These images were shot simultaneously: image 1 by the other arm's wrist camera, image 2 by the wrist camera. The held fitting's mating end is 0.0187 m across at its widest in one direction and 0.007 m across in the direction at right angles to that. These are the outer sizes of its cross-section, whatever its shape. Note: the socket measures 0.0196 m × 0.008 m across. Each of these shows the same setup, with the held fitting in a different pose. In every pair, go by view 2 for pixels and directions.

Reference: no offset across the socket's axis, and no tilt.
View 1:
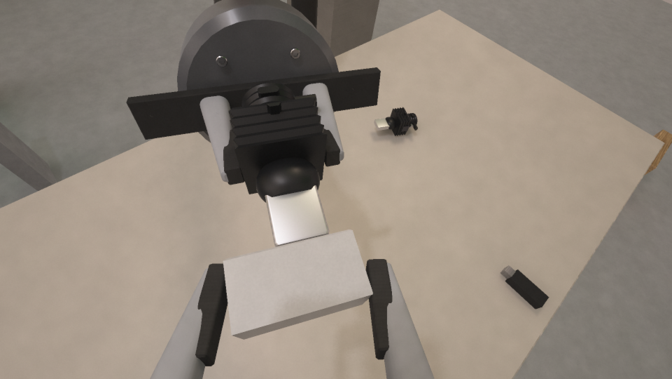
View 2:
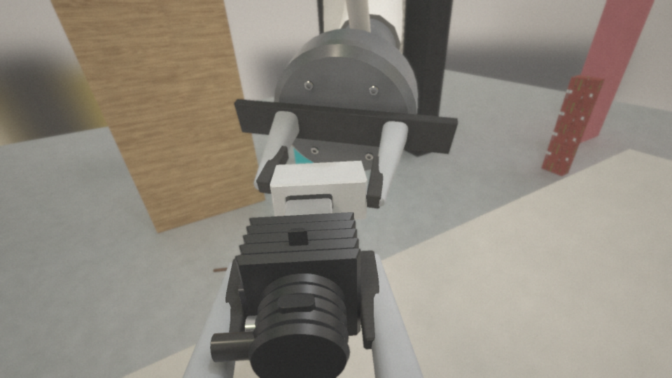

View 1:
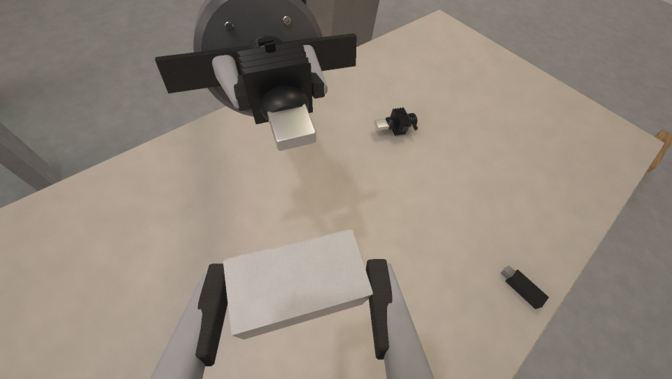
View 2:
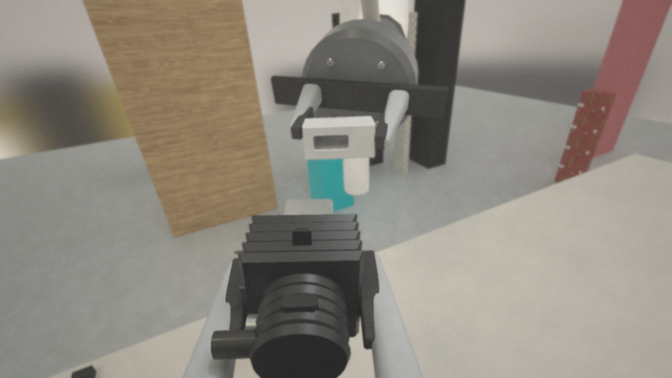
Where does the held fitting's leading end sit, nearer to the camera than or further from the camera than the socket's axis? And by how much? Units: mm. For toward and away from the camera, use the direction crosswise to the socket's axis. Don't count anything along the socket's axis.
12.6 mm further
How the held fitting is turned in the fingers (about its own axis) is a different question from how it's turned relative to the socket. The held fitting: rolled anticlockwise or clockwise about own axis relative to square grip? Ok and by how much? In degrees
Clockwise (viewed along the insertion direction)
3° clockwise
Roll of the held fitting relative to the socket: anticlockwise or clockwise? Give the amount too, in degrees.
3° clockwise
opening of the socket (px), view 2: (331,142)
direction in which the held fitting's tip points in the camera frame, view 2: [-0.04, -0.47, 0.88]

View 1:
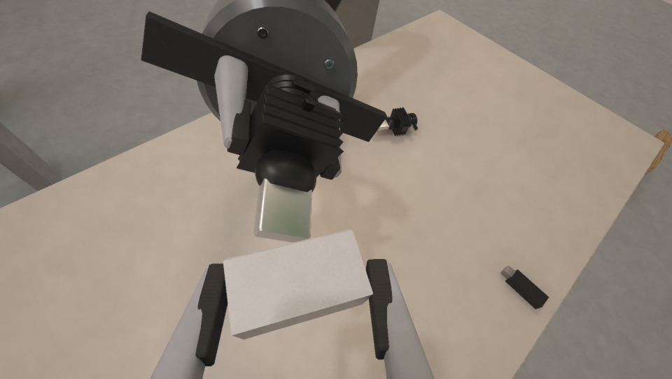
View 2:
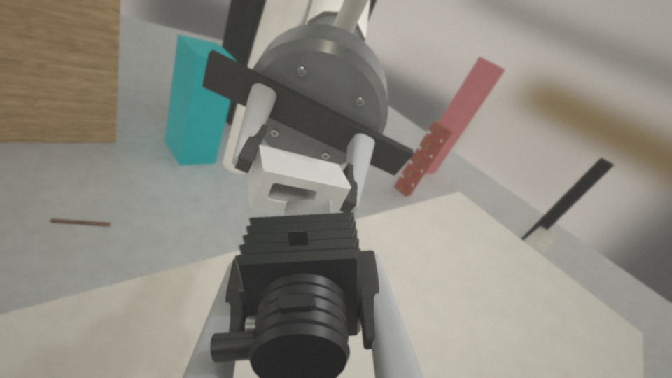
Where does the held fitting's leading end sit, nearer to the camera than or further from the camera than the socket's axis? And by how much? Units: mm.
3.7 mm further
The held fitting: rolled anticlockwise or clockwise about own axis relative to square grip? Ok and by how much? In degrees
0°
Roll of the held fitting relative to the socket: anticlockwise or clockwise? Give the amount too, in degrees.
25° anticlockwise
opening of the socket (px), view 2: (292,195)
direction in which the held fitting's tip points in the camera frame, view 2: [-0.04, -0.47, 0.88]

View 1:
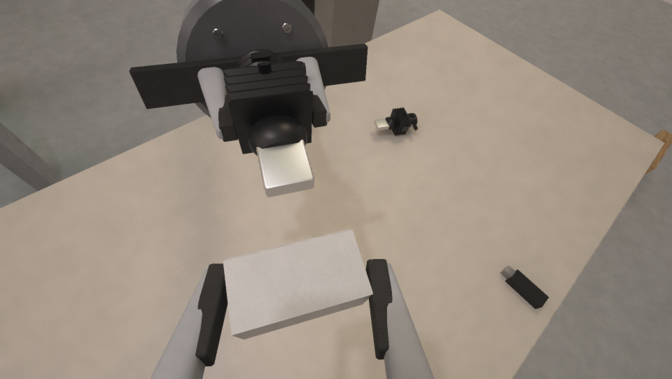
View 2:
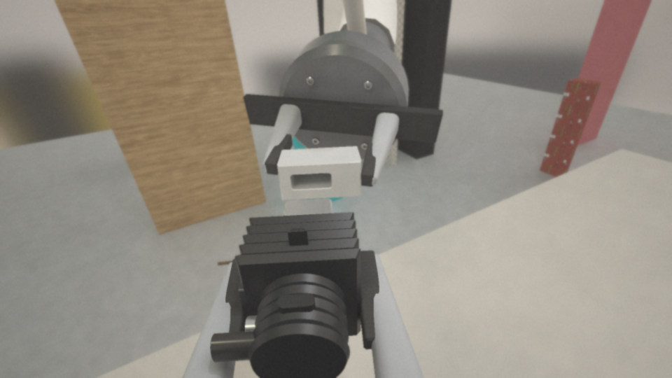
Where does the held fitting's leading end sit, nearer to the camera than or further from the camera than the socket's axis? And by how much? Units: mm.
0.0 mm
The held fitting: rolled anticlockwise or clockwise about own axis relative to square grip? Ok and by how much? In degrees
0°
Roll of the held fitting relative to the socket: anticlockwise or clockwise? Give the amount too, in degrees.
0°
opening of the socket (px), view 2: (311,181)
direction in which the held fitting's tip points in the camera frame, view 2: [-0.04, -0.47, 0.88]
